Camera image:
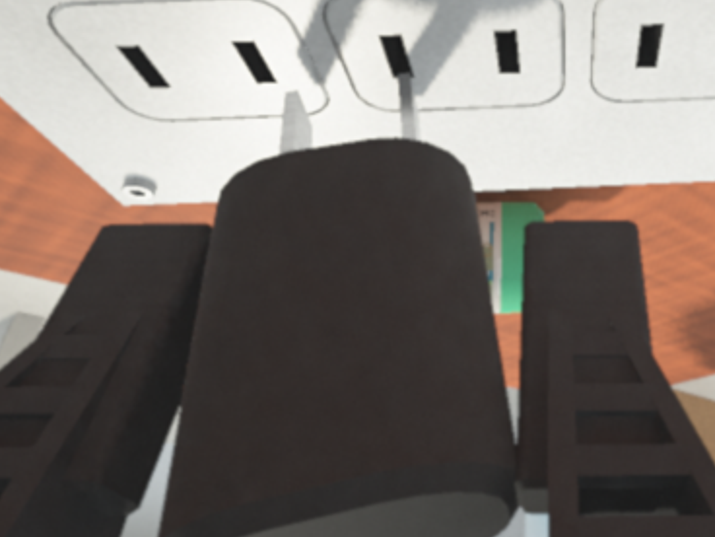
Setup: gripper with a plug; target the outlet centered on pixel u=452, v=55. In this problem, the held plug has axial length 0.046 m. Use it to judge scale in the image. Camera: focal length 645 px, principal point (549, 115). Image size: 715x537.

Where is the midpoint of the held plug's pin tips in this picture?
(354, 99)
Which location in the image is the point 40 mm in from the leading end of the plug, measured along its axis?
(356, 453)
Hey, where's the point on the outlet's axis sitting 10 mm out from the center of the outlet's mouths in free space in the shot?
(446, 125)
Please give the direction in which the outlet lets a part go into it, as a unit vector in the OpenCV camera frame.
[-0.03, -0.80, 0.60]
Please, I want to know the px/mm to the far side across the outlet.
5.9
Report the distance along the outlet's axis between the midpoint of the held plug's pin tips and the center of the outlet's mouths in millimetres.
1.7 mm
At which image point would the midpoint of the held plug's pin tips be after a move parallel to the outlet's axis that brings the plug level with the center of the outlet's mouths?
(356, 88)
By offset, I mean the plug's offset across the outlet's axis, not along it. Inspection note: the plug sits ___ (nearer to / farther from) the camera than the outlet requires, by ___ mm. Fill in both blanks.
Farther from, 8.5 mm
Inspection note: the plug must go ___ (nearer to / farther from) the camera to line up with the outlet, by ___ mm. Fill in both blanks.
Nearer to, 8.5 mm
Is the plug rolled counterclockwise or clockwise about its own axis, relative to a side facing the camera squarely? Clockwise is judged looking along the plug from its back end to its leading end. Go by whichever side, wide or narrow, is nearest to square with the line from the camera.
Counterclockwise
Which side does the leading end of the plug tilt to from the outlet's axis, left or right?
Left
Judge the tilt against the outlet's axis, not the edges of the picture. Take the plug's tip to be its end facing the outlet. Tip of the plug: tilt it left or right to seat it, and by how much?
Right by 8°
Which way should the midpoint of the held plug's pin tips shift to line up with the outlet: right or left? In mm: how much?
Right, 10.4 mm
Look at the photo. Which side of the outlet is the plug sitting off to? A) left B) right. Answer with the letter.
A
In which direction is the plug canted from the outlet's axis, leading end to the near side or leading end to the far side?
Far side
